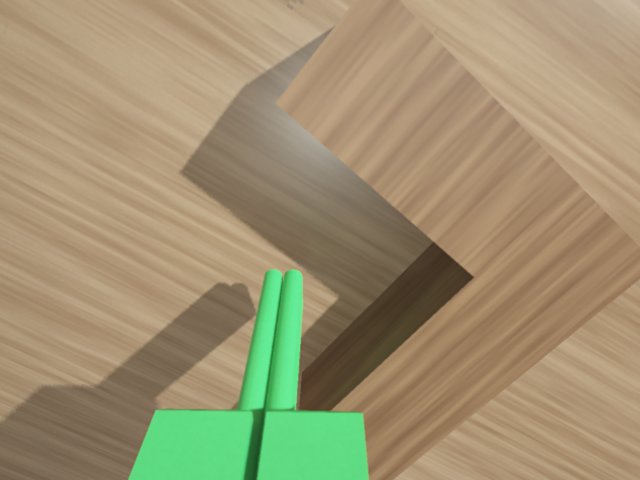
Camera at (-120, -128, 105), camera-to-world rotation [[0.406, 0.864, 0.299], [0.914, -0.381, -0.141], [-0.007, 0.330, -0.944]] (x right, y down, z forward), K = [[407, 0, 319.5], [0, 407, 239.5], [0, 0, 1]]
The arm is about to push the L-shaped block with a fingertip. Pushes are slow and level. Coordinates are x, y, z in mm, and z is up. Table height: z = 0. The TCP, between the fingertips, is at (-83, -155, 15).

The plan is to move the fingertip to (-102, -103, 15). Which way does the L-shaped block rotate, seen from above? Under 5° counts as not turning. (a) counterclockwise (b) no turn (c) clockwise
c

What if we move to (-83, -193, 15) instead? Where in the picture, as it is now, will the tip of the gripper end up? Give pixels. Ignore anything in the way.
(149, 344)

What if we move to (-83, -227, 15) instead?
(44, 386)

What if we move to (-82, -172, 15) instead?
(223, 318)
